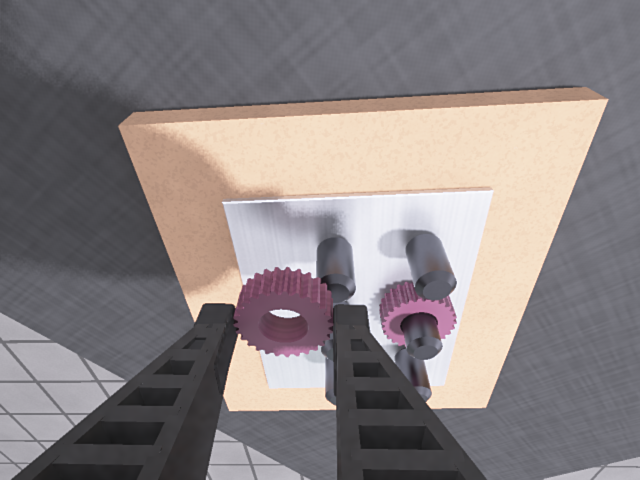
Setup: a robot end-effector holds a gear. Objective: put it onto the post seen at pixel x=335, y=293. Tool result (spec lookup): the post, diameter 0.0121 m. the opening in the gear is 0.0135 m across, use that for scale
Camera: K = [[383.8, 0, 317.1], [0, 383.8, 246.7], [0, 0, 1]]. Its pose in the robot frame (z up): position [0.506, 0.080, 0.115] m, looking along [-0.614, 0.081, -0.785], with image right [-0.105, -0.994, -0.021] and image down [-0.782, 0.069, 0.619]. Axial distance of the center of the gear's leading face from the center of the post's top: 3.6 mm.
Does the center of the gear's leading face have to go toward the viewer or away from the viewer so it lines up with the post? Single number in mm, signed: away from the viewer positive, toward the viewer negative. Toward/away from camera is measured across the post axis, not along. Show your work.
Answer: Leading end at (286, 301), post at (335, 293)
Gap along the axis ≈ 3.6 mm
Pushed straight on, it lands at (287, 292)
Its miss has a component of 1.5 px away from the viewer
Scale that way ≈ 2.42 px/mm
Offset = 1.5 / 2.42 = 0.6 mm
So: -0.6

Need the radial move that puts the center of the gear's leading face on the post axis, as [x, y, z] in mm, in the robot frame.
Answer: [-1.5, -14.1, 0.0]

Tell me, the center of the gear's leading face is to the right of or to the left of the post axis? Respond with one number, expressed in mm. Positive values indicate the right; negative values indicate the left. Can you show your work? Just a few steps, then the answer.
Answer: Leading end at (286, 301), post at (335, 293)
Gap along the axis ≈ 3.6 mm
Pushed straight on, it lands at (287, 292)
Its miss has a component of 48.3 px to the left
Scale that way ≈ 3.4 px/mm
Offset = 48.3 / 3.4 = 14.2 mm
So: -14.2

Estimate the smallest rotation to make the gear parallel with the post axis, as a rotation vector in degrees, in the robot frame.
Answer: [0, 0, 0]

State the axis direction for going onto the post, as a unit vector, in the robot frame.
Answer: [0.00, 0.00, -1.00]

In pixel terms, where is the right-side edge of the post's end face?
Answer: (349, 294)

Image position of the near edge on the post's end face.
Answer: (336, 283)

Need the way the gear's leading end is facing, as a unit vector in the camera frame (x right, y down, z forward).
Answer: [0.02, -0.62, 0.78]
